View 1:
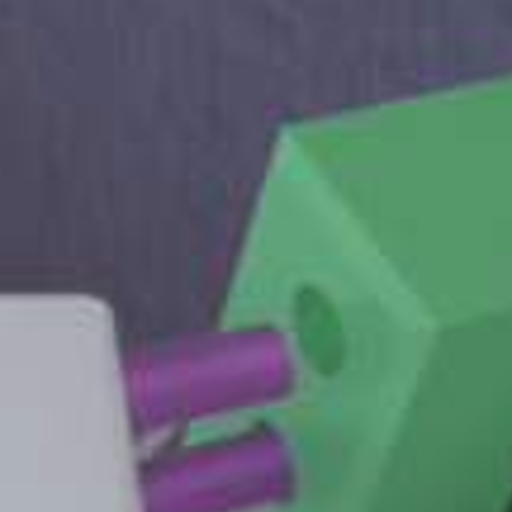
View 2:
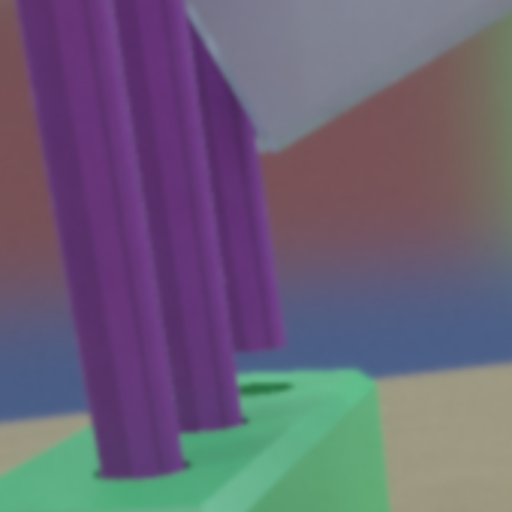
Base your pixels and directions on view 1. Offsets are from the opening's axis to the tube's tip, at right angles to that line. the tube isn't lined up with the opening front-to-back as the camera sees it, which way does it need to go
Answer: forward, toward the camera
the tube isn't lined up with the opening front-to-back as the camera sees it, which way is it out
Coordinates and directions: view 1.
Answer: back, away from the camera
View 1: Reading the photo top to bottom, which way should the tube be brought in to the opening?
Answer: Toward the top
